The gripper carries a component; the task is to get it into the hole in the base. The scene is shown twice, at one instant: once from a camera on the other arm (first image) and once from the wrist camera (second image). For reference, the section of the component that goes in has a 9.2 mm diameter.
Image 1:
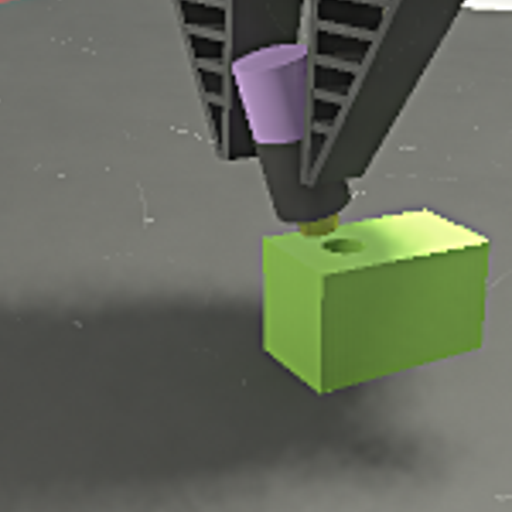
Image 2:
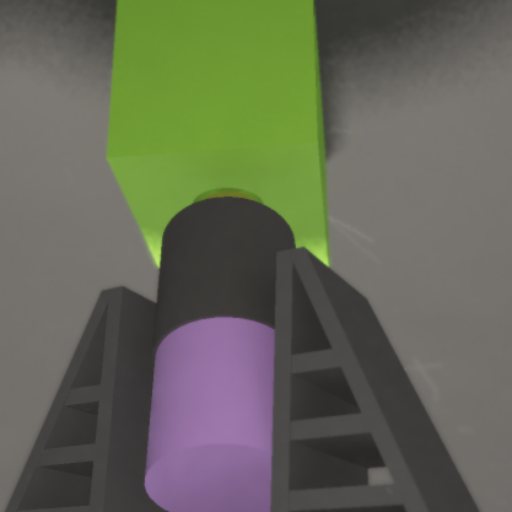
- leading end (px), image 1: [320, 227]
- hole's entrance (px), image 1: [344, 245]
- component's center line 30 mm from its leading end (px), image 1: [283, 101]
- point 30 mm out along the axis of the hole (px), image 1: [347, 115]
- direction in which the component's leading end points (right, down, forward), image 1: [0.17, 0.86, 0.48]
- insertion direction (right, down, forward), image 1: [-0.07, 0.94, 0.35]
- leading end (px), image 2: [229, 217]
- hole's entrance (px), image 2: [228, 208]
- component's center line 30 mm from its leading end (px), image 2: [225, 408]
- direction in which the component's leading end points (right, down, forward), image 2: [0.00, -0.79, 0.61]
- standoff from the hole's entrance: 0.0048 m
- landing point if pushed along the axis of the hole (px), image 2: [229, 185]
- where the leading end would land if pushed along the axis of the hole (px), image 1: [320, 248]

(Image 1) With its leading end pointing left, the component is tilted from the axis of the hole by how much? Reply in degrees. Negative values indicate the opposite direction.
-15

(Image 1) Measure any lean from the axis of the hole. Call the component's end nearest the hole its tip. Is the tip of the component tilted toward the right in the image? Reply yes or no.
yes

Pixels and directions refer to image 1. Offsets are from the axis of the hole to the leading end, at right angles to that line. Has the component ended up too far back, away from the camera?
No

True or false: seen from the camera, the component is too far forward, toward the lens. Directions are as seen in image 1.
True

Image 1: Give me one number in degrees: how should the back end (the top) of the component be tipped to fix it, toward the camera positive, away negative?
-7°

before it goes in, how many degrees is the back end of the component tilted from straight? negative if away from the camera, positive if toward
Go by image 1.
+7°

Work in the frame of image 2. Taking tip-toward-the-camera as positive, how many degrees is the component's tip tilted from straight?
-17 degrees

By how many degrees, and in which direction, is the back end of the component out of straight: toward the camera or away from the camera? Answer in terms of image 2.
17°, toward the camera
